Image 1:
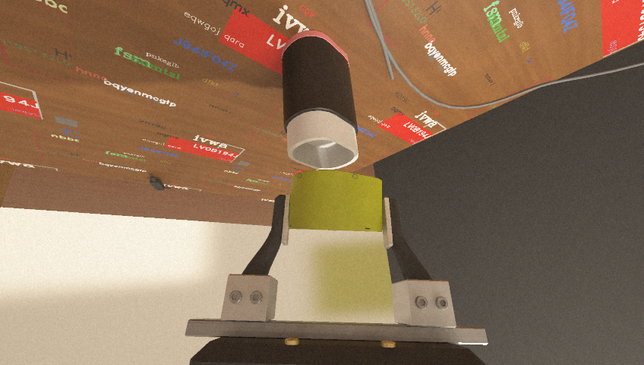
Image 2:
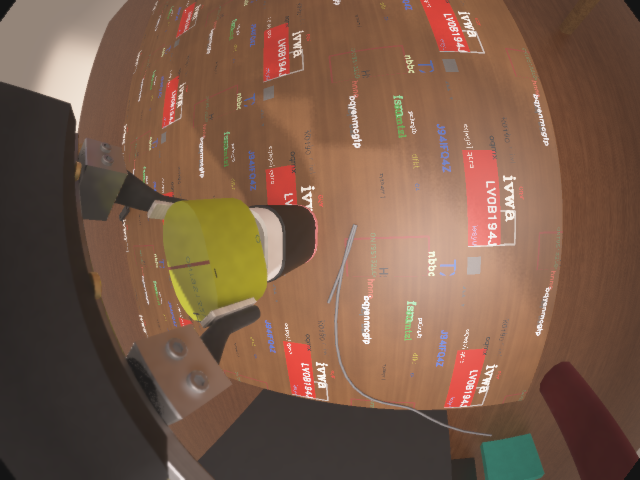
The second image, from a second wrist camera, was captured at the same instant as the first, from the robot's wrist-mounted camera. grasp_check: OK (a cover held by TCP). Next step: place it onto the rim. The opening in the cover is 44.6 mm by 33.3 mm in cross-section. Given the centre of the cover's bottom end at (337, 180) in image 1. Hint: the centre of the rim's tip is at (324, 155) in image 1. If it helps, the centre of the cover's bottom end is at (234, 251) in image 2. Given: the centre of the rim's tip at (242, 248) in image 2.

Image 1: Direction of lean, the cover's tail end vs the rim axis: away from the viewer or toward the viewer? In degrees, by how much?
9 degrees away
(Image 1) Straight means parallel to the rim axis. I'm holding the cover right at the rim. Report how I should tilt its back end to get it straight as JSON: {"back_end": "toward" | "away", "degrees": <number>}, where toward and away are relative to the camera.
{"back_end": "toward", "degrees": 9}
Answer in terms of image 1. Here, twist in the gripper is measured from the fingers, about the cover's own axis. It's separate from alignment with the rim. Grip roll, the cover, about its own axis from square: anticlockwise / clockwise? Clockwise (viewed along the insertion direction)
clockwise
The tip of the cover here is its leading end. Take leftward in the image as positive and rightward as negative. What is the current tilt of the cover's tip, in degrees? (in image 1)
-7°
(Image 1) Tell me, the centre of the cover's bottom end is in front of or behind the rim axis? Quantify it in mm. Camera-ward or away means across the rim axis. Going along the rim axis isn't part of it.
8 mm in front
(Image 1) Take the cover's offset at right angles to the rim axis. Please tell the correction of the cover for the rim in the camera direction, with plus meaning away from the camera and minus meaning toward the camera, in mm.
+8 mm
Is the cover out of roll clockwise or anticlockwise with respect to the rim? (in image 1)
anticlockwise
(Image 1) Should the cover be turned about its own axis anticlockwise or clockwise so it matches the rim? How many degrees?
15 degrees clockwise
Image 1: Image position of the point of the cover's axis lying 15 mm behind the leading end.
(336, 208)
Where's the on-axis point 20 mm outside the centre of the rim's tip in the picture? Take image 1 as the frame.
(327, 188)
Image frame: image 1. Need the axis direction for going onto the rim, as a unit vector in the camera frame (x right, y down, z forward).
[-0.07, -0.94, 0.32]
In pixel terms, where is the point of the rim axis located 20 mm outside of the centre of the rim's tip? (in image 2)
(217, 255)
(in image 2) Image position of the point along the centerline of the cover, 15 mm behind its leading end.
(207, 258)
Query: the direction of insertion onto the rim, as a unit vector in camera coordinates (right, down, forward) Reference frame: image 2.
[0.32, -0.13, 0.94]
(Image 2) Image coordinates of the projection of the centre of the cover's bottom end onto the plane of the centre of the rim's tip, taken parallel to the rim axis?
(257, 245)
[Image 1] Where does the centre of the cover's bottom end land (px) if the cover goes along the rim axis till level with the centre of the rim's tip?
(333, 148)
